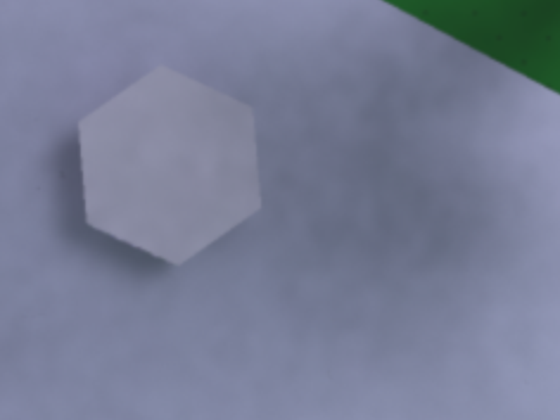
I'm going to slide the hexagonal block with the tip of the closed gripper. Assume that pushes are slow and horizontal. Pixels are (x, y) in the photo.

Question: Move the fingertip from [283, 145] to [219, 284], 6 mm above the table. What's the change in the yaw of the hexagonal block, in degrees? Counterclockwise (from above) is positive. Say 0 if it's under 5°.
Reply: -22
